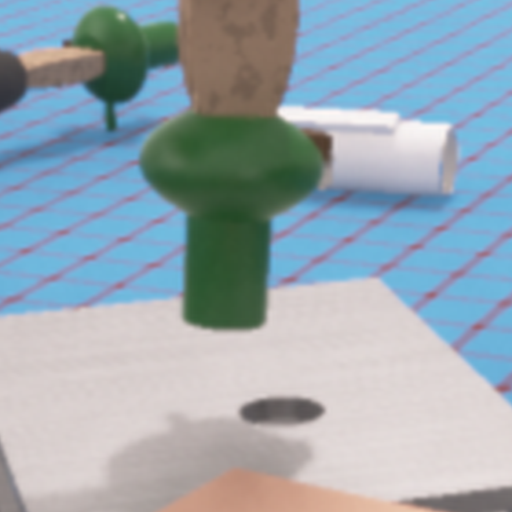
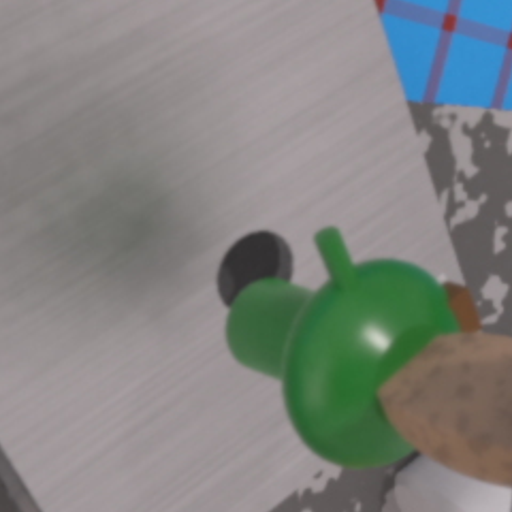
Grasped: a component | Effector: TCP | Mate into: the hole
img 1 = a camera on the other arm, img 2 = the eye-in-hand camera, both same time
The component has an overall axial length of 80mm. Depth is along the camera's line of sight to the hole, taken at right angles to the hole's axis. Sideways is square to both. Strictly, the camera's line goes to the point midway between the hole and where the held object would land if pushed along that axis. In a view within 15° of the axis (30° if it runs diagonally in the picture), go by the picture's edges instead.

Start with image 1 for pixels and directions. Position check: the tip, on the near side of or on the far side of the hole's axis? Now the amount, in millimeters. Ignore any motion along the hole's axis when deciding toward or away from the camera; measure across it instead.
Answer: 0.4 mm to the far side
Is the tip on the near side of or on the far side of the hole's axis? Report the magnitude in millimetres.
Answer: 0.4 mm to the far side
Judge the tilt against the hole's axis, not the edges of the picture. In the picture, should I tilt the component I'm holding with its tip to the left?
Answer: No
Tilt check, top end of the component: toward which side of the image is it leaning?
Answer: Right
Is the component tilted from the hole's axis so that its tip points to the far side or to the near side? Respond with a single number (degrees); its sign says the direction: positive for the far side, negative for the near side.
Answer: -4.9
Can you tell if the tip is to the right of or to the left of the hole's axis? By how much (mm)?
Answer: 7.2 mm left
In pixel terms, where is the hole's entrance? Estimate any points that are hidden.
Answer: [281, 411]
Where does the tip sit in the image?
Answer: [224, 321]
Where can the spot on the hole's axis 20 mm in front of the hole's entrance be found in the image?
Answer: [277, 266]
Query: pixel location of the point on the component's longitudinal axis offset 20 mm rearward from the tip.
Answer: [231, 169]
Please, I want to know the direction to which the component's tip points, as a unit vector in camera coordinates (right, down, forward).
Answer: [-0.06, 0.95, 0.32]
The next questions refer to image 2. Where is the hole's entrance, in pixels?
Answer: [256, 273]
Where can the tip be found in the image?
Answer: [262, 323]
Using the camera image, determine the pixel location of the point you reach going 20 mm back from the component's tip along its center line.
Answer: [371, 362]
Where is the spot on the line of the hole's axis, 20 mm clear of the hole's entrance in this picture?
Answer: [347, 323]
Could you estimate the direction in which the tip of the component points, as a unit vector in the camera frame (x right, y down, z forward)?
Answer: [-0.74, -0.19, 0.64]
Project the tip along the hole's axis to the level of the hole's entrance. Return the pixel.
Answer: [207, 290]
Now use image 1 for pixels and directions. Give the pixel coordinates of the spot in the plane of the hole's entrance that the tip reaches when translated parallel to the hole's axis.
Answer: [228, 412]
